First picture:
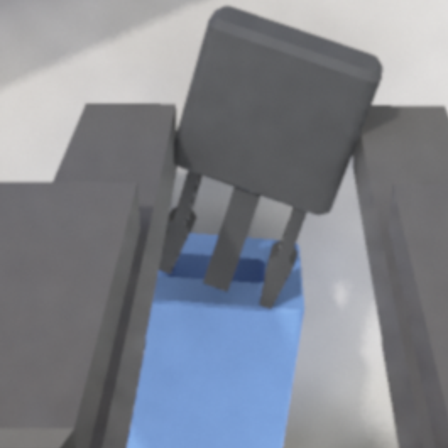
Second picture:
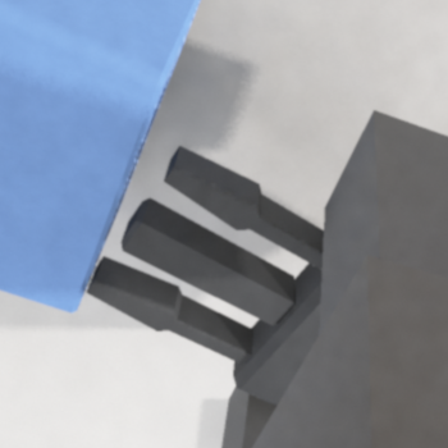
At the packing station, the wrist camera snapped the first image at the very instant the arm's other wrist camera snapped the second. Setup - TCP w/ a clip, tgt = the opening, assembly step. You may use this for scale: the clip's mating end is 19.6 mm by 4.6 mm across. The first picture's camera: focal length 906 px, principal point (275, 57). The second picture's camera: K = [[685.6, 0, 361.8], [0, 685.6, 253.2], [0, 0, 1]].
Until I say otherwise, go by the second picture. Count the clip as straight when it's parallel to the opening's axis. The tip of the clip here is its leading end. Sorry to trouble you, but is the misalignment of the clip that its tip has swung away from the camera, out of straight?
No

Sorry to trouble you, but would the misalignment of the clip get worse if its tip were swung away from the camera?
No

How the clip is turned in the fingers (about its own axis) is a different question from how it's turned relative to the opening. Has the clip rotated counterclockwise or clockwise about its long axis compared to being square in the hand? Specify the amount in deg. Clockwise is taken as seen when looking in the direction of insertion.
Clockwise, 10.1°

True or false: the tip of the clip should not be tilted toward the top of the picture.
True

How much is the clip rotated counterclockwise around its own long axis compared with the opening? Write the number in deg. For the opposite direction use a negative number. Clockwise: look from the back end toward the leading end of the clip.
-11.2

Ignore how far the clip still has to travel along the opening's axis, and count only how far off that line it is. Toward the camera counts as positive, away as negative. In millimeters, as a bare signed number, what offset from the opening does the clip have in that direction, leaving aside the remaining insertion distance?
1.6

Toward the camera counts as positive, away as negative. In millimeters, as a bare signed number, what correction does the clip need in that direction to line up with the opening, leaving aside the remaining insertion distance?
-1.6
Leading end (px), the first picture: (217, 280)
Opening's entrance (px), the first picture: (198, 266)
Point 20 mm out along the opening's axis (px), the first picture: (208, 155)
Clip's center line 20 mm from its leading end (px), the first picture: (254, 171)
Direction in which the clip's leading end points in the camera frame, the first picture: [-0.28, 0.87, 0.41]
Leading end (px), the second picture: (131, 221)
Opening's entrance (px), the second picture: (136, 160)
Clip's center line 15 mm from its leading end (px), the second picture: (261, 289)
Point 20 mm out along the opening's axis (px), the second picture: (318, 233)
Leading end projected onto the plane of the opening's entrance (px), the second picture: (114, 214)
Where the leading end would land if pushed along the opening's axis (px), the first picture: (216, 289)
